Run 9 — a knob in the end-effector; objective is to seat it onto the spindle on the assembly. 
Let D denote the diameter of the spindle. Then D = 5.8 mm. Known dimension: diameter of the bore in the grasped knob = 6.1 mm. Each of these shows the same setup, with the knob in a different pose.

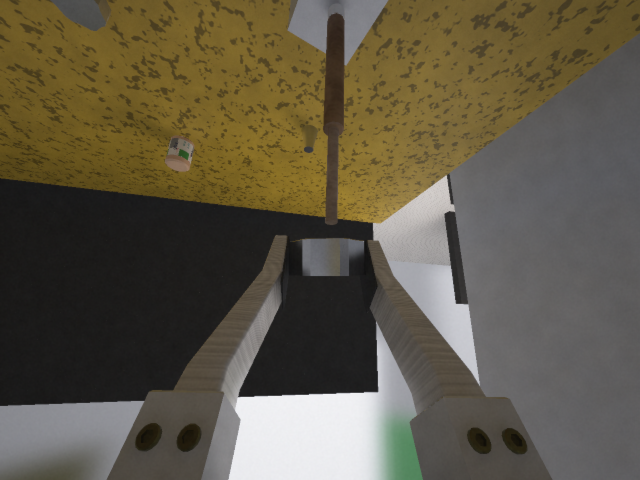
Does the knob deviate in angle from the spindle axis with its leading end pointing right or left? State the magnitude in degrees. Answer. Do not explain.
left, 2°
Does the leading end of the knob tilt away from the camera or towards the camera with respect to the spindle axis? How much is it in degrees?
towards, 10°
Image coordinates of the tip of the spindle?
x=331, y=222
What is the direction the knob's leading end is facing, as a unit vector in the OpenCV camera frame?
[-0.01, -0.99, 0.12]

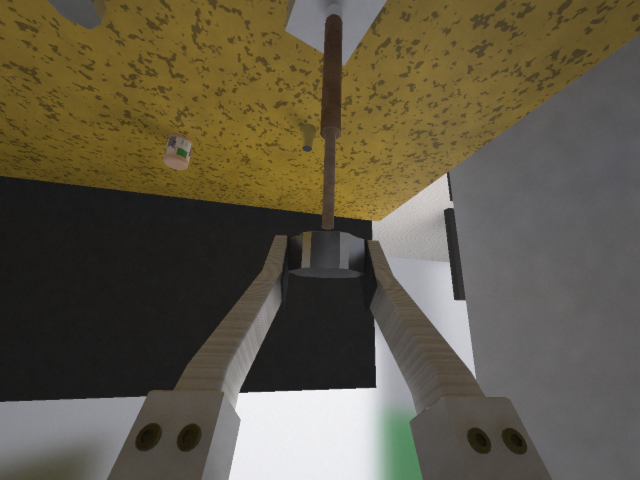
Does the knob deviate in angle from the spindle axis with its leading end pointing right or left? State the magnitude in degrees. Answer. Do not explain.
0°
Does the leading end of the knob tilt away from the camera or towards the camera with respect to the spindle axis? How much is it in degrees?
0°
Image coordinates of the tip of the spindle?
x=327, y=227
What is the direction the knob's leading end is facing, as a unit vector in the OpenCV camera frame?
[0.04, -0.96, 0.27]

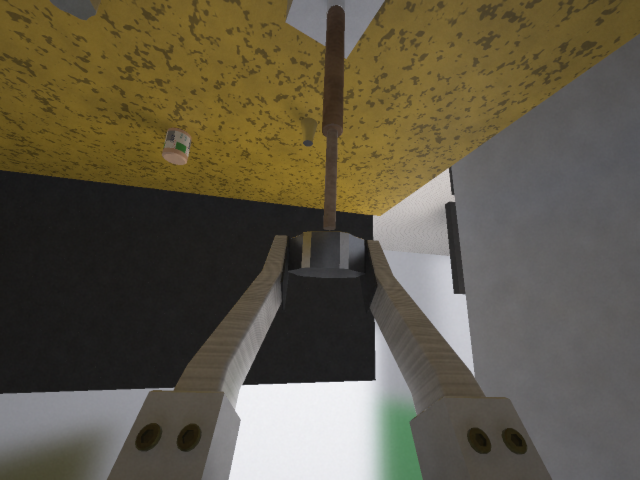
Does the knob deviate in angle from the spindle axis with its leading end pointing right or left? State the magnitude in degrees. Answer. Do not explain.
0°
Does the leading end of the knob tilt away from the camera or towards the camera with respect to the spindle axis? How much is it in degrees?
away, 2°
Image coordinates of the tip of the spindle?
x=329, y=228
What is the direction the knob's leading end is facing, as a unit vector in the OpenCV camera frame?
[0.04, -0.96, 0.27]

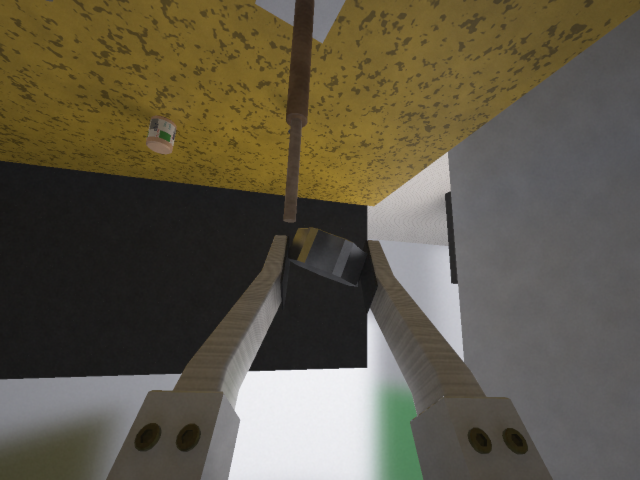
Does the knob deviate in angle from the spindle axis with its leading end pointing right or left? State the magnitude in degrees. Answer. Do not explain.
right, 20°
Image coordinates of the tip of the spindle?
x=289, y=220
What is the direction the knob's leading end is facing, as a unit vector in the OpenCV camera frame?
[0.37, -0.91, 0.20]

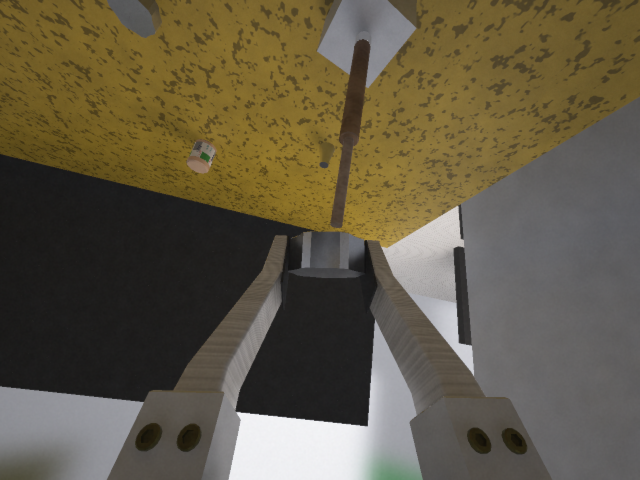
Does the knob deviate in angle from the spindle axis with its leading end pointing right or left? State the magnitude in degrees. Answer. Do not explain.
left, 7°
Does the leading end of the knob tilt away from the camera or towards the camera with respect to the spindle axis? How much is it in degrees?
towards, 6°
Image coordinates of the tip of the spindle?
x=336, y=225
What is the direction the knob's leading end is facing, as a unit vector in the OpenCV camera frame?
[0.04, -0.96, 0.27]
